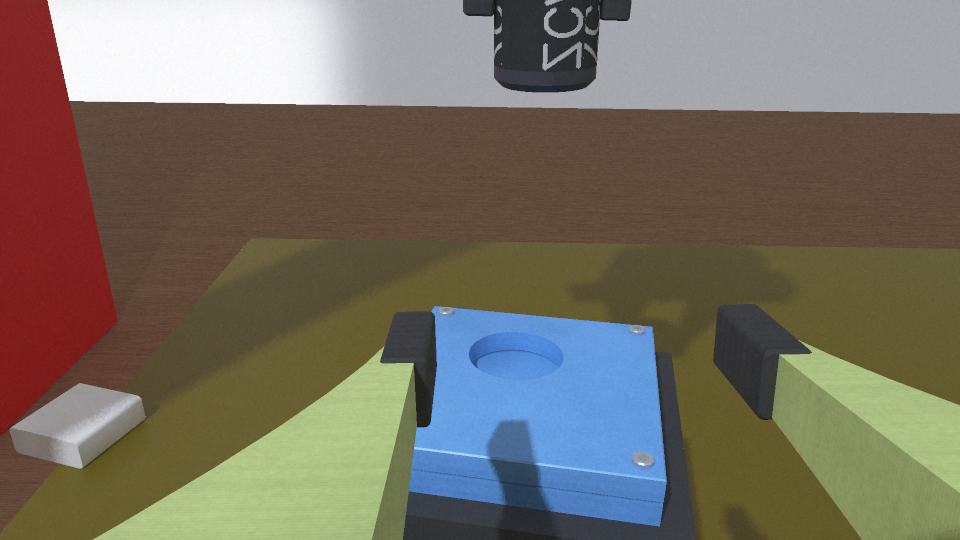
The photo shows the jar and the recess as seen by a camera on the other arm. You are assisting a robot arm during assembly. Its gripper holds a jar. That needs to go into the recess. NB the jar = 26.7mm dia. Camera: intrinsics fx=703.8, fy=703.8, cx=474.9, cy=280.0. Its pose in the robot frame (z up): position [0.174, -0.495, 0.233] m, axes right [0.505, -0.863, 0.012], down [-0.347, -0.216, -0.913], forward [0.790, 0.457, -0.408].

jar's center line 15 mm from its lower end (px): (546, 24)
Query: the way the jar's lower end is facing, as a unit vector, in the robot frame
[0.03, -0.01, -1.00]
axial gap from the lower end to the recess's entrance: 8.17 cm
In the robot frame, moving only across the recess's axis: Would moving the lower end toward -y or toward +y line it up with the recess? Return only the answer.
+y
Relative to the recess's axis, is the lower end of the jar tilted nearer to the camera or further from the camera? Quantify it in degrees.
further, 1°
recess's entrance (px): (516, 354)
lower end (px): (544, 84)
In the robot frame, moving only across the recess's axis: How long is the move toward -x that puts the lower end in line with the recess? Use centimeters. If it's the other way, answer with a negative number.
0.28
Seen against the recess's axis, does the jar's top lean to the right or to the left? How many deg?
left, 1°
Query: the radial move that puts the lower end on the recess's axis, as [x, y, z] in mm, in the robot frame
[-2.8, 3.7, 0.0]
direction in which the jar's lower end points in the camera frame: [0.01, 0.91, 0.42]
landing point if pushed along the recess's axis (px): (530, 353)
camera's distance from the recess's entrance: 22.1 cm
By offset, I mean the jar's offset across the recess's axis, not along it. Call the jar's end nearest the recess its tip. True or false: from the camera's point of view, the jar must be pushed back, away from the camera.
False
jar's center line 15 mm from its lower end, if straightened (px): (547, 24)
